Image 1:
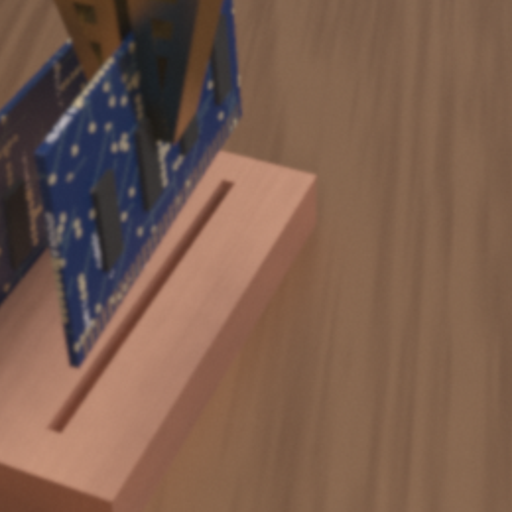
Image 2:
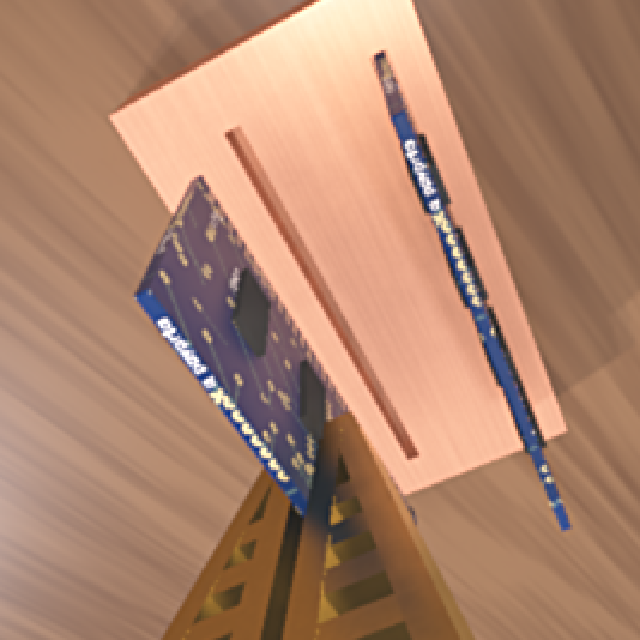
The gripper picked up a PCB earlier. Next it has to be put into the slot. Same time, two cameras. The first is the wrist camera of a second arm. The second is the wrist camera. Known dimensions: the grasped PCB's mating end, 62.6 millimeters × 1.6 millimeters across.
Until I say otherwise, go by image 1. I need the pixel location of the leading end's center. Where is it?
[164, 229]

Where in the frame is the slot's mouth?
[150, 293]

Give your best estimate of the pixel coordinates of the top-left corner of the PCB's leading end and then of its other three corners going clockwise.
[231, 118], [240, 120], [82, 364], [72, 362]

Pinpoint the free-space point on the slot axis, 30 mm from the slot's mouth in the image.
[141, 146]

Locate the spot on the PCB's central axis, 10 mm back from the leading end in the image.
[158, 180]

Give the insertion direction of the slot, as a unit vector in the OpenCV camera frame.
[0.01, 0.87, 0.49]

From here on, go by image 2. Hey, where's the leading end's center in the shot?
[321, 372]

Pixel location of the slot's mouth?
[337, 320]

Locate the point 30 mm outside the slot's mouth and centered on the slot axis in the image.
[339, 421]

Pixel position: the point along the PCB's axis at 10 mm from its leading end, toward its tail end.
[322, 405]

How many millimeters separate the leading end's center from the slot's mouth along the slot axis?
14.2 mm

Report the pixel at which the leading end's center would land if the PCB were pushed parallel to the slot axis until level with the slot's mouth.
[321, 329]

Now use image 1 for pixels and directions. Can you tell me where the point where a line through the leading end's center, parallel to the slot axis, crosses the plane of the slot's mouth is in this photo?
[167, 297]

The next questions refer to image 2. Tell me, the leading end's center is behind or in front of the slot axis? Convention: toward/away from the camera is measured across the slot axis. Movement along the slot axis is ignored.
behind

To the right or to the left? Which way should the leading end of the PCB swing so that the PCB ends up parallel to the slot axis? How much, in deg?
1° right

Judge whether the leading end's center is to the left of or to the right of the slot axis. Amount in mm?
2.6 mm left

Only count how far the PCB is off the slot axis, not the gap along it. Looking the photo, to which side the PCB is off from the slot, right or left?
Left

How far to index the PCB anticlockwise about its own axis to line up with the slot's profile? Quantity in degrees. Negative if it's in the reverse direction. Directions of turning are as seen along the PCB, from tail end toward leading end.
-2

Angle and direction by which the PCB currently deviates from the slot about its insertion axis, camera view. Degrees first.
2° counterclockwise

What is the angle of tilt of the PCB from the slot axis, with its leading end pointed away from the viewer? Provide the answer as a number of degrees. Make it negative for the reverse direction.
3

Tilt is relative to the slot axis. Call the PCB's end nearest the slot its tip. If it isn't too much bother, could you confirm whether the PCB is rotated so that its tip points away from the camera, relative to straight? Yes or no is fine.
Yes

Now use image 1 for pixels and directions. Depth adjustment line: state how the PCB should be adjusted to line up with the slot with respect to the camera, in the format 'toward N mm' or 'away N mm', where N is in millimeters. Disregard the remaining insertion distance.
away 1.2 mm

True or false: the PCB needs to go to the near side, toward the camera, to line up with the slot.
False
